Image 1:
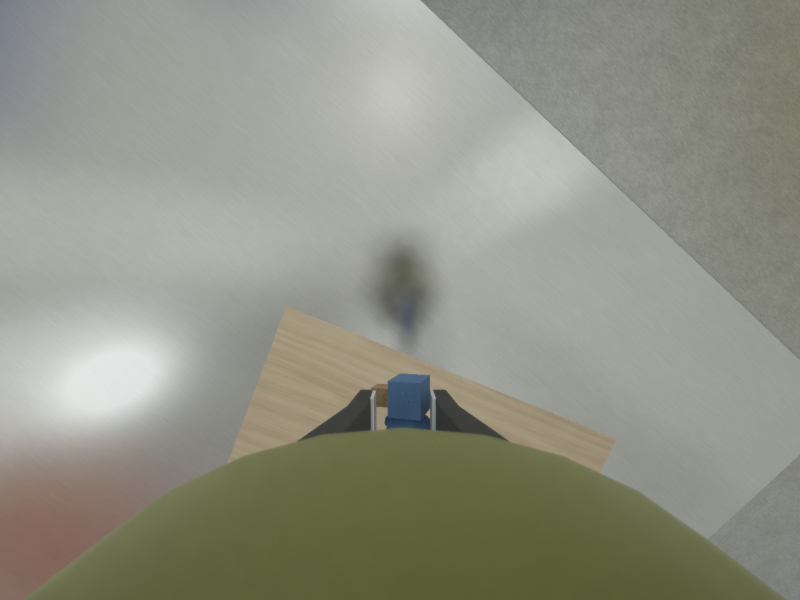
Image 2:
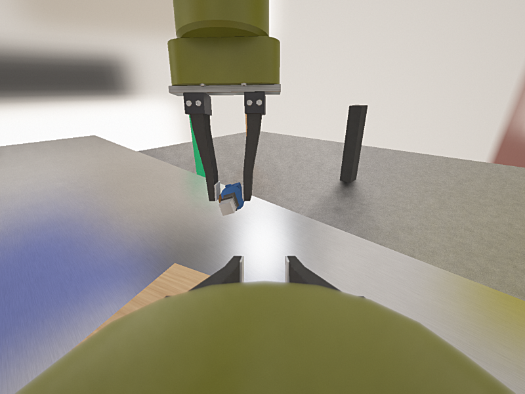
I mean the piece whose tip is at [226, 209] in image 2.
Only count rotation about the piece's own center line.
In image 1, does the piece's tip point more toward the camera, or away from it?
away
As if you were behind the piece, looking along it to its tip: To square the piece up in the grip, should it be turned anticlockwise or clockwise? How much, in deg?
16° anticlockwise
